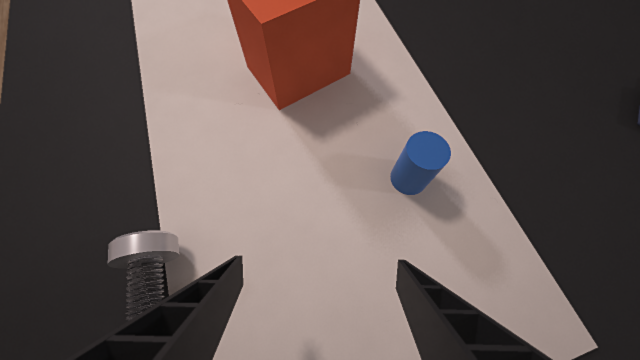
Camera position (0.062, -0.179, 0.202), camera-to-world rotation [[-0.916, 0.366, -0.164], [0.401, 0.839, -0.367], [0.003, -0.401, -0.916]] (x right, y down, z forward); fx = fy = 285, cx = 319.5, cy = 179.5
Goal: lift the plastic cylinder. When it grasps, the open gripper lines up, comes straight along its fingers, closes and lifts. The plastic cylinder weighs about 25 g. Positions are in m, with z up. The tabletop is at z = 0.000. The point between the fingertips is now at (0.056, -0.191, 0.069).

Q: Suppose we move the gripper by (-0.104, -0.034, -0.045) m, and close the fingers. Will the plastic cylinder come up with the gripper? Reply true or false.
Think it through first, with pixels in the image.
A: Open fingertips: (387, 168) and (487, 170)
Their height above the table: 0.024 m
Way in: clear.
The fingers overlap it by 0.023 m from their tips.
Width at the pads: 0.027 m
Once gripped, the pads press on it head-on.
Weight: about 25 g
Center of mass: (417, 165)
The pads can hold that.
Answer: true
